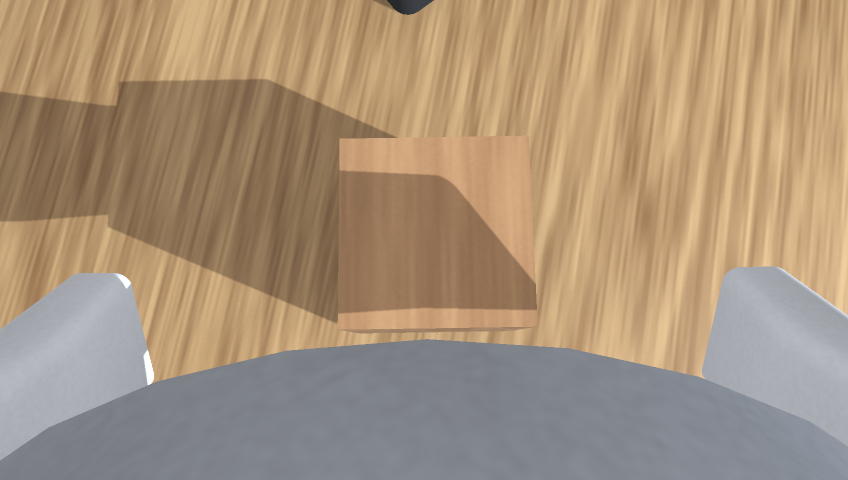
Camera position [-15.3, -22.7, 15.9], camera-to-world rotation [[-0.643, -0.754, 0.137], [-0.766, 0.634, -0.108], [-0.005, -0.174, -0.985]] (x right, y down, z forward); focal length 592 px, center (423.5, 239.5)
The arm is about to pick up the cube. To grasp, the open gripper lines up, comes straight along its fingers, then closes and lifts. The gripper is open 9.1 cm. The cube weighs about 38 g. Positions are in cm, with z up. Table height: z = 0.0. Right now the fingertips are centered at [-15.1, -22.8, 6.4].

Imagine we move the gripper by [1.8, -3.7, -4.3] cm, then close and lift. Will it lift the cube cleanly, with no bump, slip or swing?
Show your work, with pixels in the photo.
Open fingertips: [309, 180] and [685, 176]
Their height above the table: 2.1 cm
Way in: clear.
The fingers overlap it by 3.1 cm from their tips.
Width at the pads: 4.0 cm
Once gripped, the pads press on it head-on.
Weight: about 38 g
Center of mass: [434, 245]
The pads can hold that.
Answer: Yes

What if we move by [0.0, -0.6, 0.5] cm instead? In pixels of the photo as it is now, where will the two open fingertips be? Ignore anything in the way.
[161, 305] and [754, 299]

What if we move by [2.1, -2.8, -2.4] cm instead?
[245, 170] and [681, 166]

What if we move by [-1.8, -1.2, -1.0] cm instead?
[285, 371] and [807, 367]
